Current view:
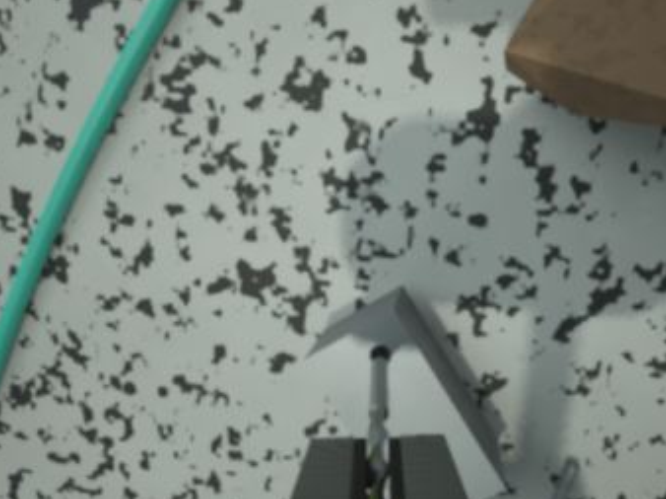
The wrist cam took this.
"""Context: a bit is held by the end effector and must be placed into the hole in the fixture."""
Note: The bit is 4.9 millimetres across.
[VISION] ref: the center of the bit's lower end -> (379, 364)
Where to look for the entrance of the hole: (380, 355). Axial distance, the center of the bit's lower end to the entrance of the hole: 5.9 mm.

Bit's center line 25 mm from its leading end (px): (379, 411)
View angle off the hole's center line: 26.3 degrees
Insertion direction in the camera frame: [0.11, -0.14, 0.98]
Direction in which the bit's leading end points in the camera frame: [-0.04, -0.12, 0.99]
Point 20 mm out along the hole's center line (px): (368, 389)
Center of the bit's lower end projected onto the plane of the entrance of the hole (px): (382, 355)
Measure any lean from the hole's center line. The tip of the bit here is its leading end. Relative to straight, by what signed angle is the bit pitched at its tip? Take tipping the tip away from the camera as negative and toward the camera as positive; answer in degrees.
-3.9°
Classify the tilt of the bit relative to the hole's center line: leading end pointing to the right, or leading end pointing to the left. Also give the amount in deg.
7.7 degrees left
